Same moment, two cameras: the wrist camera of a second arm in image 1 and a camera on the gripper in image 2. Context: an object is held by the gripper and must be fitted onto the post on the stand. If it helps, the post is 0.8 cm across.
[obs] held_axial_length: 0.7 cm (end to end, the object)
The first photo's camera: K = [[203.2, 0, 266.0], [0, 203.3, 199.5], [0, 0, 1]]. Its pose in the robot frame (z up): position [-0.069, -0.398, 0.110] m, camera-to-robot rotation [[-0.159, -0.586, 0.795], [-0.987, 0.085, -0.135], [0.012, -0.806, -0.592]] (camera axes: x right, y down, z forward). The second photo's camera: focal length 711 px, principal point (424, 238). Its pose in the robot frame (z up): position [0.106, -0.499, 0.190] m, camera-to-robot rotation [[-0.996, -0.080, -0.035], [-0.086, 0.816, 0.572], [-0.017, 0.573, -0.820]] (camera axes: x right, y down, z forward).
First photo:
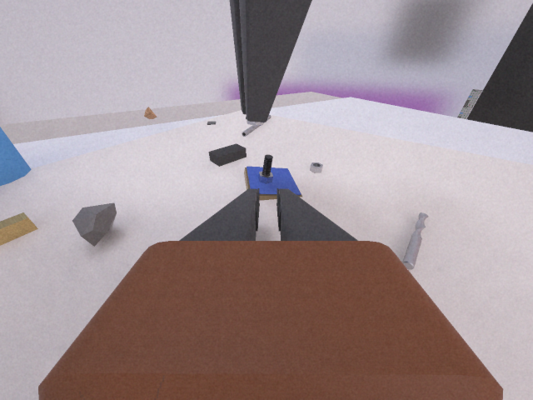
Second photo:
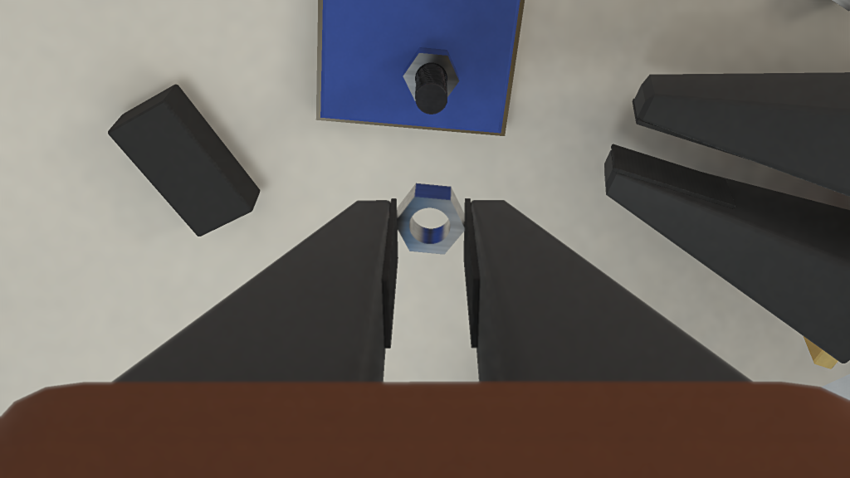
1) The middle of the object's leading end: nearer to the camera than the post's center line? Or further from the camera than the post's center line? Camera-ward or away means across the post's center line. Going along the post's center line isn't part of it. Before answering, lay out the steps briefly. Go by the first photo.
The first photo: leading end at (254, 123), post at (268, 156)
The second photo: leading end at (430, 211), post at (431, 99)
Let g be the gap along the axis, d the offset away from the first photo's camera, and s the offset to the right in the first photo
s ≈ -15.8 mm
In the first photo it looks 23.8 mm out along the axis: 0.92 g + 0.38 d + 0.02 s = 23.8
In the second photo it looks -0.3 mm across the axis (right is positive): -0.96 d + 0.28 s = -0.3
Solving: g = 28.0 mm, d = -4.3 mm
Answer: nearer
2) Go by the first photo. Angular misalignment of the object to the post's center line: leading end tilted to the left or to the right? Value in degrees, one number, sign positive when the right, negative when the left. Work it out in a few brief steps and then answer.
Leading end at (254, 123)
10 mm back along its center line: (255, 110)
If it were straight, that would be at (255, 110)
The difference has a component of 0.5 px to the left
At about 1.28 px/mm, that's 0.5 / 1.28 = 0.4 mm
Its tail end leans asin(0.4 / 10) = 2° that way, so its leading end points to the right
Answer: 2
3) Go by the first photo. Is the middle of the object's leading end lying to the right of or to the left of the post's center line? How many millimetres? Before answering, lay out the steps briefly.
Leading end at (254, 123), post at (268, 156)
Gap along the axis ≈ 27.9 mm
Pushed straight on, it lands at (251, 155)
Its miss has a component of 17.5 px to the left
Scale that way ≈ 1.11 px/mm
Offset = 17.5 / 1.11 = 15.8 mm
Answer: 15.8 mm left
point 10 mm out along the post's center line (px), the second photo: (431, 111)
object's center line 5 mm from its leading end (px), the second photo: (430, 222)
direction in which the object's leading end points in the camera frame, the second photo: [0.04, -0.49, 0.87]
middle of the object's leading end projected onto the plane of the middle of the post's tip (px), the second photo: (430, 163)
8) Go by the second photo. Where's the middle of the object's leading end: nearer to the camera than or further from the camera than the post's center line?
further
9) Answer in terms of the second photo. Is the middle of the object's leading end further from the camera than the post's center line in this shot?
yes
